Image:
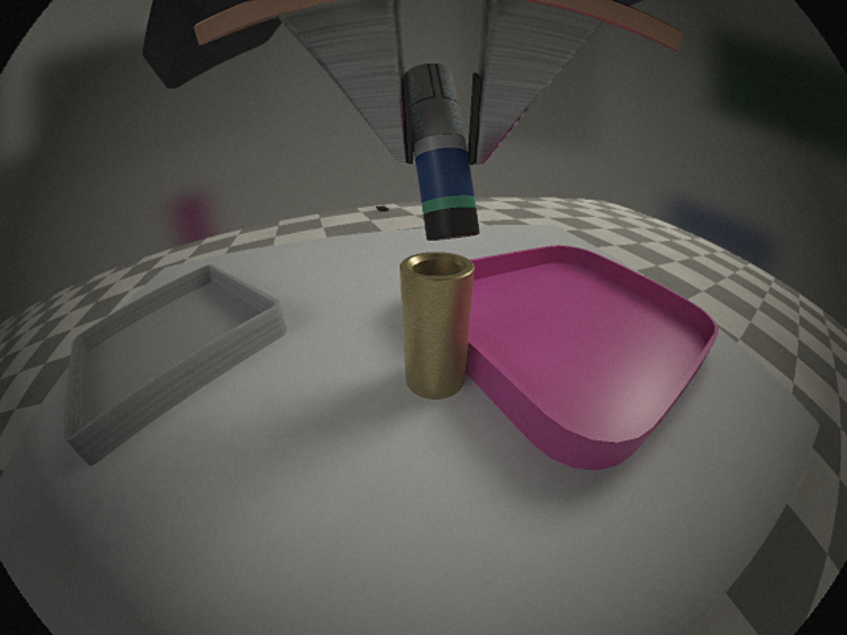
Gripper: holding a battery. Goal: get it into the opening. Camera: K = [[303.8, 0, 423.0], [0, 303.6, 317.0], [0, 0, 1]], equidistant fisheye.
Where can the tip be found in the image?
[453, 237]

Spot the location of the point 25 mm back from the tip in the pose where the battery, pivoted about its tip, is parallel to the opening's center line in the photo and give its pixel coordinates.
[455, 142]

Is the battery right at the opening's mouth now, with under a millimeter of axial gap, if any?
no

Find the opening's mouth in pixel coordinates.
[436, 263]

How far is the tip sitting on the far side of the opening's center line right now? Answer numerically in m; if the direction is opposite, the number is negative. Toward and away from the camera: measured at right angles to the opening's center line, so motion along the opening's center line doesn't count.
-0.0071

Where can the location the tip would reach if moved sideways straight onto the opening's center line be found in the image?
[437, 230]

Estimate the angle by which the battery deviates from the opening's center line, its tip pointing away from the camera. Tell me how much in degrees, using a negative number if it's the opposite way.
-20

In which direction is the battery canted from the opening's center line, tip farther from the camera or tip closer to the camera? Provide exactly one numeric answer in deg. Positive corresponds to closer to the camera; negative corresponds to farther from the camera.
20

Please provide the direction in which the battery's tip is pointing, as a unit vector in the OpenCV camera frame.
[0.14, 0.97, 0.20]

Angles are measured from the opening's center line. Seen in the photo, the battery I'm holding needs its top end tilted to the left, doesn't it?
No

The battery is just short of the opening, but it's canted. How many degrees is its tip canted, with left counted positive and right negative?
-9°

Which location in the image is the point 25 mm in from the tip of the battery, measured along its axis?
[440, 149]

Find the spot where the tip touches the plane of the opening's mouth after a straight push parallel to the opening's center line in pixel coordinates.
[452, 273]

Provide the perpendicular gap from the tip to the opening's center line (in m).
0.0084
